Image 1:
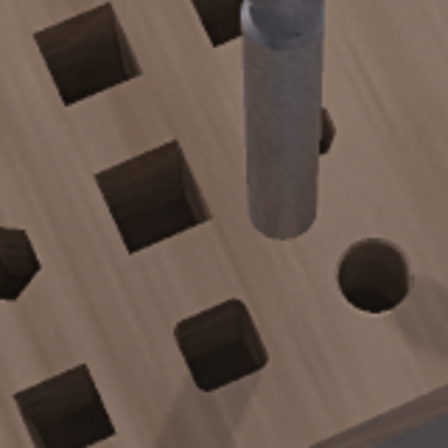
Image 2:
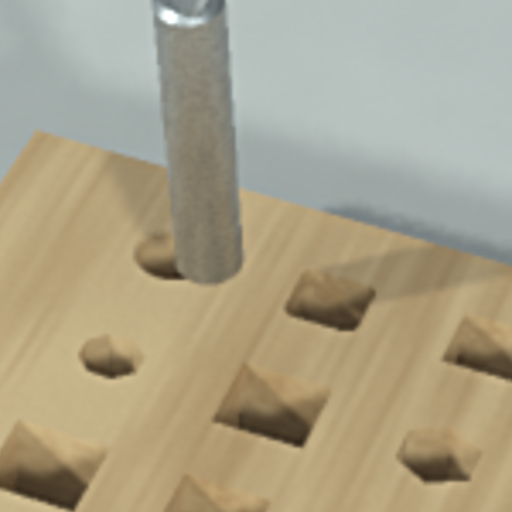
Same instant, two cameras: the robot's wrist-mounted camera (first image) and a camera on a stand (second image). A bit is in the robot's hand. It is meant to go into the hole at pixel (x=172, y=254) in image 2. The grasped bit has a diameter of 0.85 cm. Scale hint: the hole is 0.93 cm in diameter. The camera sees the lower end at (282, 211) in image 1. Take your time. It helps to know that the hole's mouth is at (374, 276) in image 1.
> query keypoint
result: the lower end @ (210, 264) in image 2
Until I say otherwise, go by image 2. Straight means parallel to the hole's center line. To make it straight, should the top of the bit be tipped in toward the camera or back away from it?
It should be tipped 7.6 degrees back away from the camera.
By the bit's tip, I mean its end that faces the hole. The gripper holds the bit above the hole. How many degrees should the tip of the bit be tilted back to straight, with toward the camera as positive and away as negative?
+7.6°
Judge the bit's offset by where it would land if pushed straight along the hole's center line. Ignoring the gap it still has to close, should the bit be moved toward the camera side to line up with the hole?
No
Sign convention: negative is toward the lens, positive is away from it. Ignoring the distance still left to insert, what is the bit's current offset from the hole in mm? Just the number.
-12.3
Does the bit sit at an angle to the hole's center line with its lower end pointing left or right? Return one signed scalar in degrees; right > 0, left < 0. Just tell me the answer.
6.4
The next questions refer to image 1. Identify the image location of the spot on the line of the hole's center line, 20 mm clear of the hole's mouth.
(384, 234)
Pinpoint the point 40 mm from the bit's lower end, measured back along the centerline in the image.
(282, 41)
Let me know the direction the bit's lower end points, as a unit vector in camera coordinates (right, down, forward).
[0.00, 0.41, 0.91]
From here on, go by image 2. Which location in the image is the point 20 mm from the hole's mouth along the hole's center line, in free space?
(182, 132)
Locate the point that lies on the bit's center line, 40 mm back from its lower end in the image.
(191, 32)
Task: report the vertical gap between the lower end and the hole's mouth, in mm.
9.3 mm
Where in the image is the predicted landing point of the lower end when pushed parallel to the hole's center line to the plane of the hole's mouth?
(205, 320)
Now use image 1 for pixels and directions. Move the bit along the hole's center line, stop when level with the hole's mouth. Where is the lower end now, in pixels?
(282, 232)
